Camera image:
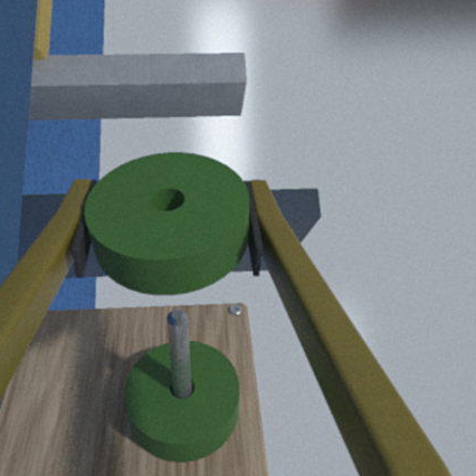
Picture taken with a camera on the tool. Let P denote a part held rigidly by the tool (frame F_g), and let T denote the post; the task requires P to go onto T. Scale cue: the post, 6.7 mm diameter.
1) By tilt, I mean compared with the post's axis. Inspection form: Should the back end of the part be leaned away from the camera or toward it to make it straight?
The back end should be leaned 3° away from the camera.
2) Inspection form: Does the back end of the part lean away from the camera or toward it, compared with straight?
The back end leans 3° toward the camera.
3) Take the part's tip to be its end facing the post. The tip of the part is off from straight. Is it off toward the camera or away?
away
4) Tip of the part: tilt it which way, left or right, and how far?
2° to the left
